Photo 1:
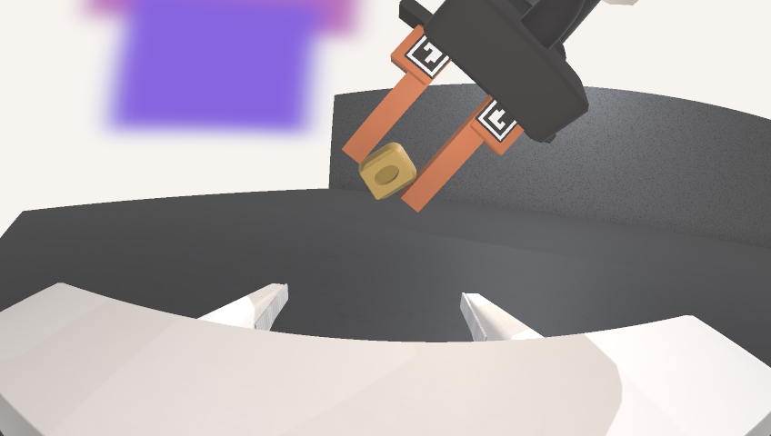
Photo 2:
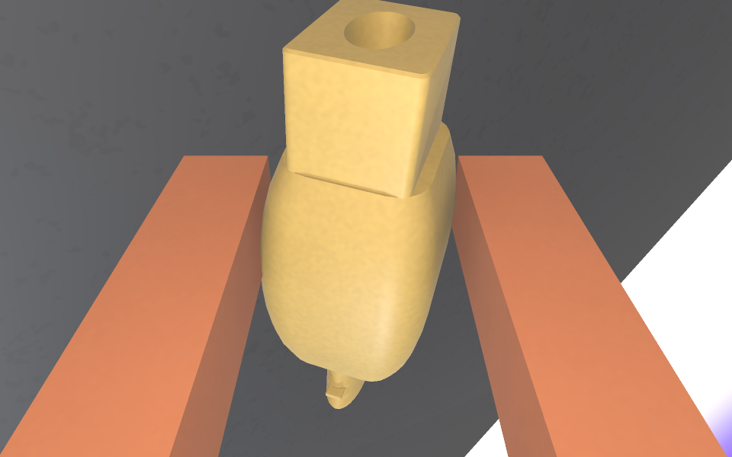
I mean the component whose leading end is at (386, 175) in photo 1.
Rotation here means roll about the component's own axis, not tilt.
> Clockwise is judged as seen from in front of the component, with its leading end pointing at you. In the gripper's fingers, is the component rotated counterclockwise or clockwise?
clockwise
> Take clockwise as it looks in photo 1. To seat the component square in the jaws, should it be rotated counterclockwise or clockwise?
counterclockwise
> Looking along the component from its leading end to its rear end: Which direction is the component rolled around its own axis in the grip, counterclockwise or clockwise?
clockwise
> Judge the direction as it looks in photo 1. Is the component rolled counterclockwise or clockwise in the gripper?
clockwise
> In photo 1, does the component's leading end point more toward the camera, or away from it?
toward
